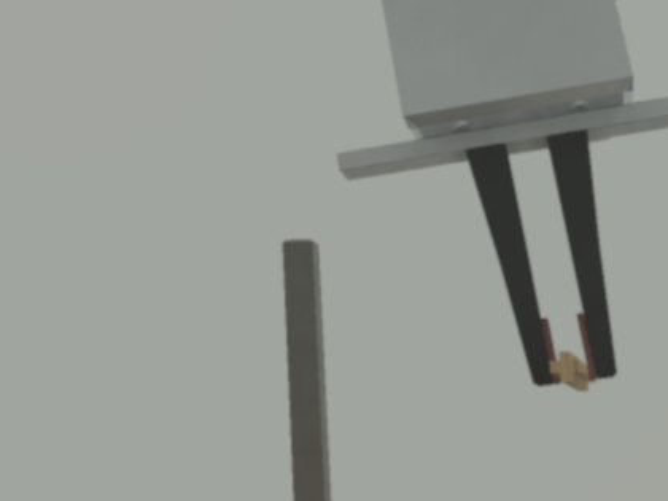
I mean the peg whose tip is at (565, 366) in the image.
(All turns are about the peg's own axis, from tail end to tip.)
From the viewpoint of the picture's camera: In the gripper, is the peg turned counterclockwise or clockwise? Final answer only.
clockwise
